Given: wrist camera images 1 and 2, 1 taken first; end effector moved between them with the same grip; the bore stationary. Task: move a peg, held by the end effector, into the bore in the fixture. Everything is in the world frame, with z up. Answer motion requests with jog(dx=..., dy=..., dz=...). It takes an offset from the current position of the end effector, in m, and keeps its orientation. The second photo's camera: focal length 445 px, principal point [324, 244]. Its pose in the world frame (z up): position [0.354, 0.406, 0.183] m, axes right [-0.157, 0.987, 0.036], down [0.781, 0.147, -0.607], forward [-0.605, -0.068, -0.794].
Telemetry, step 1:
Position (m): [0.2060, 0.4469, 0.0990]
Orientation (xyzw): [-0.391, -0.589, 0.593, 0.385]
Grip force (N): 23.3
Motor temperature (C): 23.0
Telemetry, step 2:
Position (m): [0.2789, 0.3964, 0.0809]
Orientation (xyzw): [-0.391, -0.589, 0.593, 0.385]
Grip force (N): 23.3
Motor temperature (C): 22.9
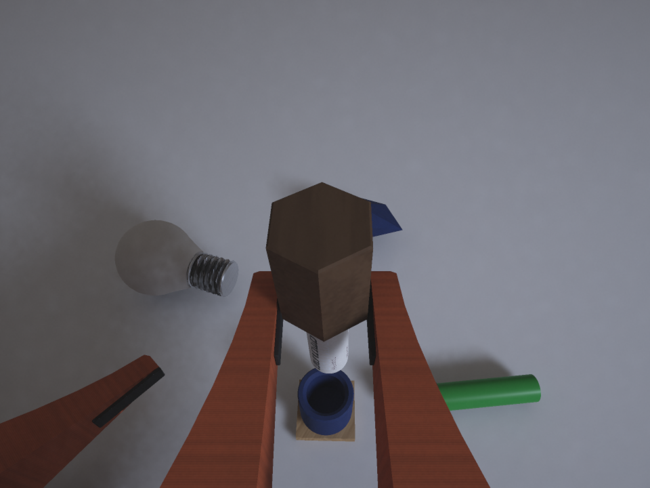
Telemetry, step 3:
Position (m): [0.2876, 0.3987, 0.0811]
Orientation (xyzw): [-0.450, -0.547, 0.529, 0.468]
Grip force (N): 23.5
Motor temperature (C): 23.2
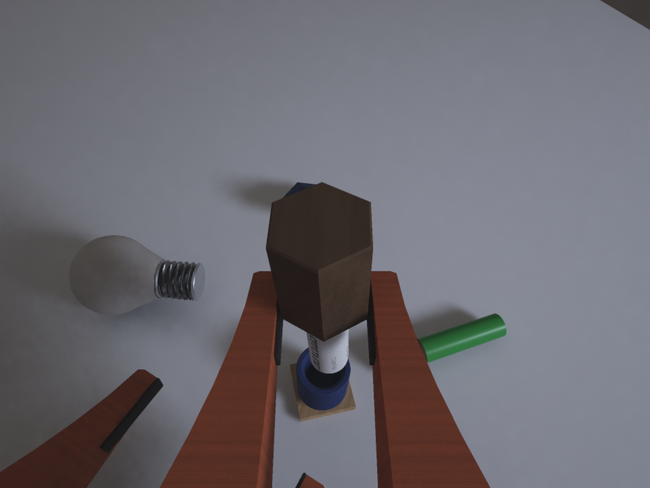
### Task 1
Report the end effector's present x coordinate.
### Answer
0.2876 m

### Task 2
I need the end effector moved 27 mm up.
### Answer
jog(dx=0.0000, dy=0.0000, dz=0.0270)

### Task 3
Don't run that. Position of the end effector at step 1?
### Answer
[0.2060, 0.4469, 0.0990]
